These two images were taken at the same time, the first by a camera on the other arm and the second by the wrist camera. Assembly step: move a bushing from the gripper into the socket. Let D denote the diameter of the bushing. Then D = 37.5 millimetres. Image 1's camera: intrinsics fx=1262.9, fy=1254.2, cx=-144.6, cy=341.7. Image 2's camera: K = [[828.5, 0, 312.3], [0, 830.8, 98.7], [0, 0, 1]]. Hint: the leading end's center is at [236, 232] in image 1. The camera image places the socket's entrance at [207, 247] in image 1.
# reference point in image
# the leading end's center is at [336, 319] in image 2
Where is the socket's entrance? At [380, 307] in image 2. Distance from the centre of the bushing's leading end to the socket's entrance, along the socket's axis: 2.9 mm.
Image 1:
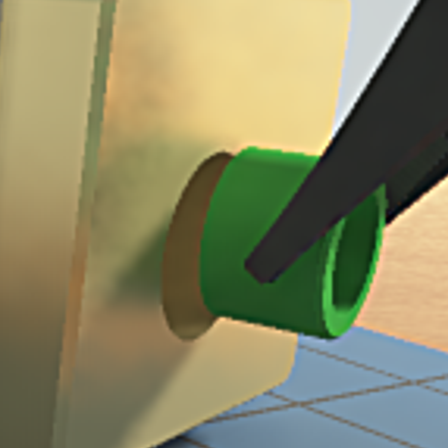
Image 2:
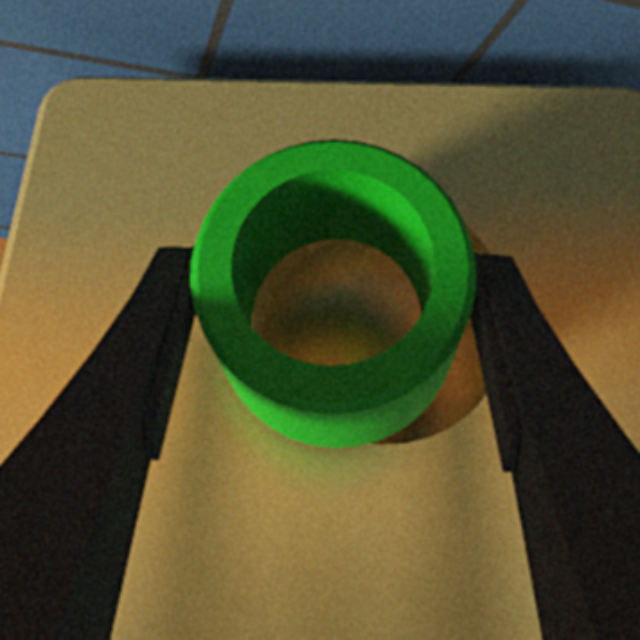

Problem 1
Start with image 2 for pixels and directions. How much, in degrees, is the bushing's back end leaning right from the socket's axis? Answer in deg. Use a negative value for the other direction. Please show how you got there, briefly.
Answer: Leading end at [336, 319]
20 mm back along its center line: [333, 275]
If it were straight, that would be at [337, 275]
The difference has a component of 4.9 px left
At about 7.35 px/mm, that's 4.9 / 7.35 = 0.7 mm
Its back end leans asin(0.7 / 20) = 2° that way, so its leading end points right
=> -2

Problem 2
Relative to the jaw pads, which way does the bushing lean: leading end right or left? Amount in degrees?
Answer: 2° right

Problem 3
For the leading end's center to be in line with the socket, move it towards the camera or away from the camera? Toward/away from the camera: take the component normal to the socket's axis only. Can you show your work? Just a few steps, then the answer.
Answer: Image 2: leading end at [336, 319], socket at [380, 307]
Image 1: leading end at [236, 232], socket at [207, 247]
Let g be the gap along the axis, d the offset away from image 2's camera, and s the offset to the right in image 2
s ≈ -6.8 mm
In image 2 it looks -3.2 mm out along the axis: 0.31 g + 0.95 d + 0.08 s = -3.2
In image 1 it looks 5.3 mm out along the axis: 0.92 g + 0.04 d - 0.4 s = 5.3
Solving: g = 3.0 mm, d = -3.8 mm
=> Away

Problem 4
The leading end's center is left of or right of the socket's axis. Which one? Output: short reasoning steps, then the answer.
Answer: Leading end at [336, 319], socket at [380, 307]
Gap along the axis ≈ 2.9 mm
Pushed straight in, it lands at [336, 324]
Its miss has a component of 42.4 px left
Scale that way ≈ 6.25 px/mm
Offset = 42.4 / 6.25 = 6.8 mm
=> Left
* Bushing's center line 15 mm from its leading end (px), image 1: [305, 244]
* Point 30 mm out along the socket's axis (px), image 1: [347, 274]
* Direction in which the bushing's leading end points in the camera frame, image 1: [-0.78, -0.22, 0.59]
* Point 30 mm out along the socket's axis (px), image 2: [393, 236]
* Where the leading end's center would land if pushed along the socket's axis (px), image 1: [224, 230]

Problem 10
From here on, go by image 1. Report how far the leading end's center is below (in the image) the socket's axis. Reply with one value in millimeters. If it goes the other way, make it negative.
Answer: -4.3

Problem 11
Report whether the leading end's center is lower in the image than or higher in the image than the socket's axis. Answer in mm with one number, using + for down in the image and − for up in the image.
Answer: -4.3
